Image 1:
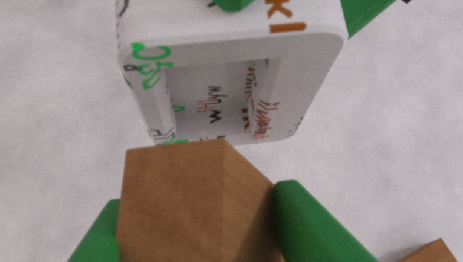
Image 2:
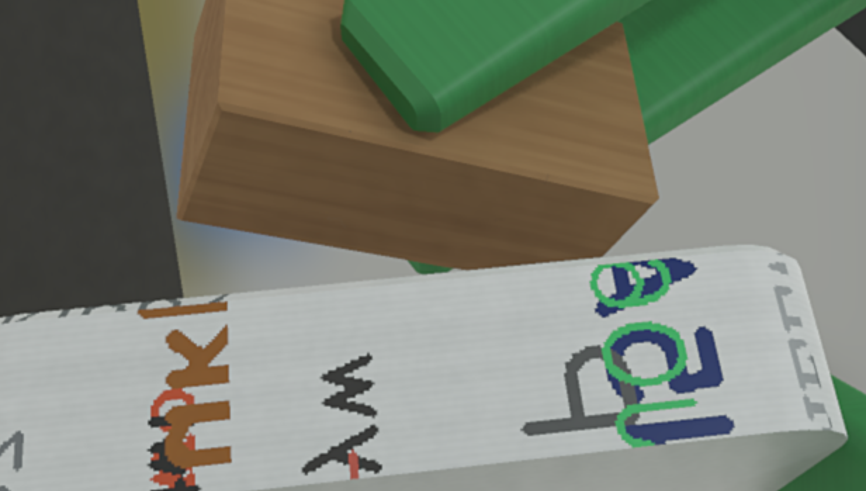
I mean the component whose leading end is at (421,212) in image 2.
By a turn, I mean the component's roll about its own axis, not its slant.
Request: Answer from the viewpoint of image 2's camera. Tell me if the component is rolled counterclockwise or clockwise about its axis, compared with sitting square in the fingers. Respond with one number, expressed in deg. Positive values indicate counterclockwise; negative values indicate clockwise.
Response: -22.6
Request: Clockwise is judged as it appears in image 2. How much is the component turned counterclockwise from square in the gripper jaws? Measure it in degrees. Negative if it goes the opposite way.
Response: -22.6
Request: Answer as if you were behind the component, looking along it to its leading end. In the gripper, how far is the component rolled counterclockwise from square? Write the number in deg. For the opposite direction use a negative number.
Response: 22.6
